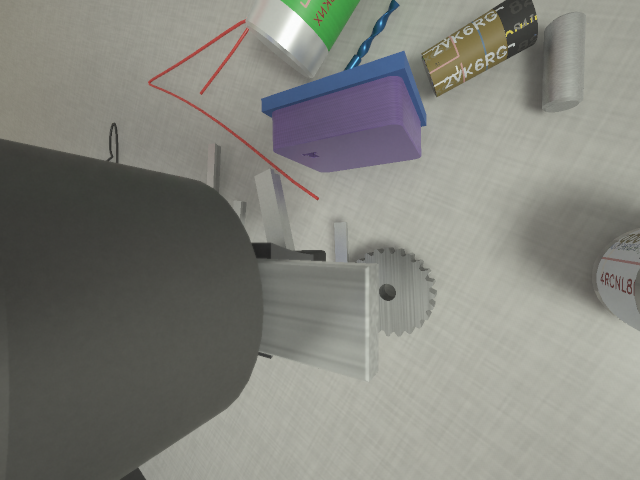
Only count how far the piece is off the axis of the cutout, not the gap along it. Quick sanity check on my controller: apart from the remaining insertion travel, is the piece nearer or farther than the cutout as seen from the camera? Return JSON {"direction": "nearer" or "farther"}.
{"direction": "nearer"}
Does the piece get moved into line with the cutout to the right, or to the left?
right
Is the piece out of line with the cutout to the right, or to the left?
left
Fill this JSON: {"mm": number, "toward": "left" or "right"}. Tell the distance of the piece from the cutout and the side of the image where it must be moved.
{"mm": 22, "toward": "right"}
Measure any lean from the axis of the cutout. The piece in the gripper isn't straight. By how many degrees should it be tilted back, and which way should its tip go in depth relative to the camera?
8°, tip toward the camera
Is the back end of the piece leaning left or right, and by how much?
Right, 10°
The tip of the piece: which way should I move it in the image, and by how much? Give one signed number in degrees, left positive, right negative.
-10°
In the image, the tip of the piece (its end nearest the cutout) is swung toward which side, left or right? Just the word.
left
